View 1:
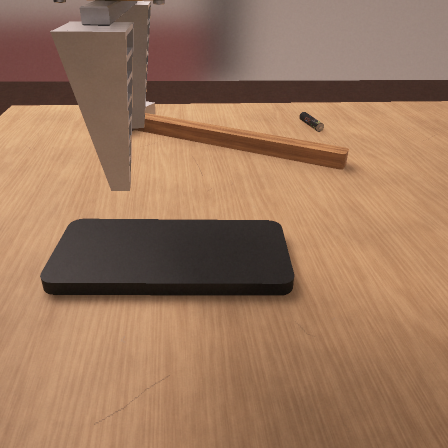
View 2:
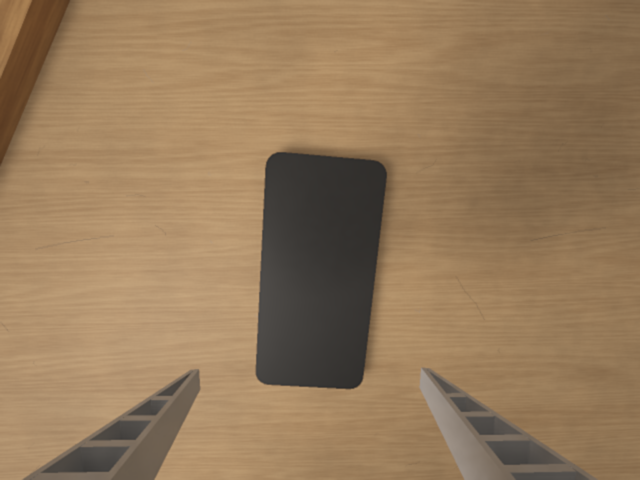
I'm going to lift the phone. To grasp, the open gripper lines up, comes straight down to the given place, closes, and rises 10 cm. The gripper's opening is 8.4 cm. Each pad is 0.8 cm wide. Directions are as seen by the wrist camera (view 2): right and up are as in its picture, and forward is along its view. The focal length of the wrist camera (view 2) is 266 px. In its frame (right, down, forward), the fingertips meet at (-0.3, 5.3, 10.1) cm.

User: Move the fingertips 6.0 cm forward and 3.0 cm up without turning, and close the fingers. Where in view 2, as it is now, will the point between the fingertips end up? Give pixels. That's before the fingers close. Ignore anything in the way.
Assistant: (315, 277)

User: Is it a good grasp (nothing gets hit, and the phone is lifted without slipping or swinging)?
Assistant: Yes

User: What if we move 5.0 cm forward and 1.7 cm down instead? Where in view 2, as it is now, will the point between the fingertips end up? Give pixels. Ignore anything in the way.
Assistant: (314, 362)

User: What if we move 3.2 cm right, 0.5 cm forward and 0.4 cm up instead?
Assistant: (391, 362)

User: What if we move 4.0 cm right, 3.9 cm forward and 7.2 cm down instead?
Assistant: (389, 476)

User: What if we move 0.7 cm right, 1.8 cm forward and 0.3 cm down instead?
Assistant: (327, 363)

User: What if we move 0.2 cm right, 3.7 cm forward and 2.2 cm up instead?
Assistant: (317, 298)

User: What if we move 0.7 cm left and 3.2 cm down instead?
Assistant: (294, 462)

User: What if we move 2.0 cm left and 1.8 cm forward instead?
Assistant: (267, 357)

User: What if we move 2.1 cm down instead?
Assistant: (311, 434)
